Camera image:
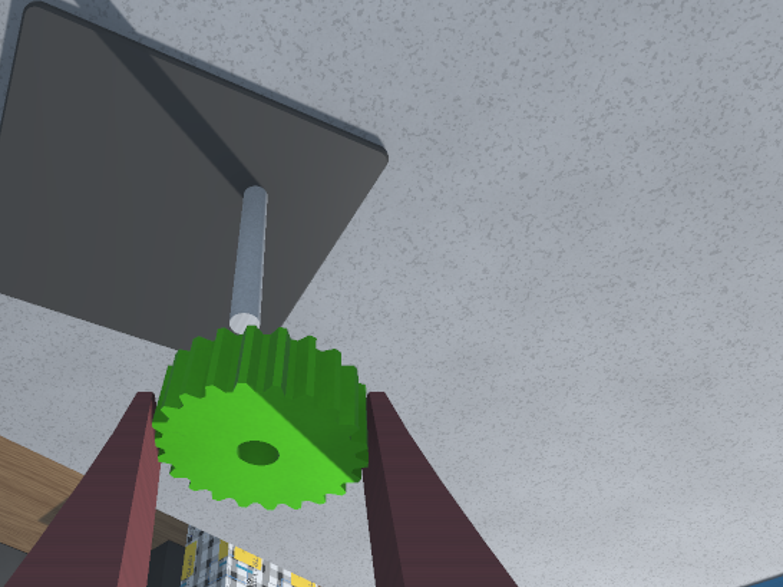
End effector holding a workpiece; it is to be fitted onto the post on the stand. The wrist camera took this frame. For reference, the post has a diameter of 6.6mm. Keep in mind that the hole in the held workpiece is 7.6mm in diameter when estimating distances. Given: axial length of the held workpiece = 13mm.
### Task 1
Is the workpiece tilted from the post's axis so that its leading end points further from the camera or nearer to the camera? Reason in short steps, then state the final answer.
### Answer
If it were straight, the workpiece would be seen about 51° from end-on
It's seen about 53° from end-on
Its tail end leans 53 - 51 = 2° further from the camera, so its leading end points nearer to the camera
Answer: Nearer
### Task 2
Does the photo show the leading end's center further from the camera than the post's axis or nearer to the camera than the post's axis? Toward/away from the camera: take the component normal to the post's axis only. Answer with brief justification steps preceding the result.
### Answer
Leading end at (264, 395), post at (244, 324)
Gap along the axis ≈ 20.4 mm
Pushed straight on, it lands at (268, 320)
Its miss has a component of 5.6 px nearer to the camera
Scale that way ≈ 3.32 px/mm
Offset = 5.6 / 3.32 = 1.7 mm
Answer: Nearer
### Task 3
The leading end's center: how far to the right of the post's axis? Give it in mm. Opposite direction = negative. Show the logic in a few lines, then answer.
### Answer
Leading end at (264, 395), post at (244, 324)
Gap along the axis ≈ 20.4 mm
Pushed straight on, it lands at (268, 320)
Its miss has a component of 23.3 px to the right
Scale that way ≈ 4.63 px/mm
Offset = 23.3 / 4.63 = 5.0 mm
Answer: 5.0
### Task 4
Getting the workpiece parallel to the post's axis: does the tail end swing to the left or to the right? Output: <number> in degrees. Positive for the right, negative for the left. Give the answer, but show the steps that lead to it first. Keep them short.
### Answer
Leading end at (264, 395)
10 mm back along its center line: (259, 440)
If it were straight, that would be at (262, 440)
The difference has a component of 3.6 px to the left
At about 5.61 px/mm, that's 3.6 / 5.61 = 0.6 mm
Its tail end leans asin(0.6 / 10) = 3° that way, so its leading end points to the right
Answer: 3
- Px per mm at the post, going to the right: 4.6
